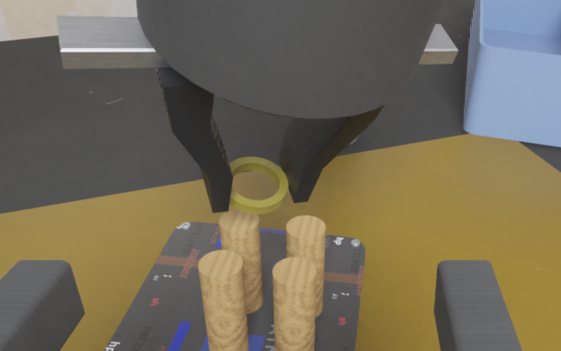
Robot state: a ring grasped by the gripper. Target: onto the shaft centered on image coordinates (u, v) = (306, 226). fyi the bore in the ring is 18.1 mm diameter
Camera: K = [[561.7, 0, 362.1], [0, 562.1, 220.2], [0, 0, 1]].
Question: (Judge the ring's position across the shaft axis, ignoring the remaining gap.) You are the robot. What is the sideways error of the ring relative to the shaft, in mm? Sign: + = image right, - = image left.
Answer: -19.5 mm
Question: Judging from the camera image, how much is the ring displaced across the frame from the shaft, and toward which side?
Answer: 19.5 mm toward the left
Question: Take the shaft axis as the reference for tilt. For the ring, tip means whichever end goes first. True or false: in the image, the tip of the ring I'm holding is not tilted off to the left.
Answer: False
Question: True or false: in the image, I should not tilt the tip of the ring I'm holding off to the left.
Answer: True
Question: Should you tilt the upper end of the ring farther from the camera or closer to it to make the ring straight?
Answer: farther
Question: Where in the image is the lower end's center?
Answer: (253, 188)
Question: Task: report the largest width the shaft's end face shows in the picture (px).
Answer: 40 px
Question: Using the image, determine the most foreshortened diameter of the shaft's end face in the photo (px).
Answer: 24 px
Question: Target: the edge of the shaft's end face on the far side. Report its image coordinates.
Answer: (305, 215)
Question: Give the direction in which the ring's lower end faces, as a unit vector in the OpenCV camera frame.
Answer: [-0.27, 0.60, 0.76]
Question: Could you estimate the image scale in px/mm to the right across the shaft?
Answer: 2.5
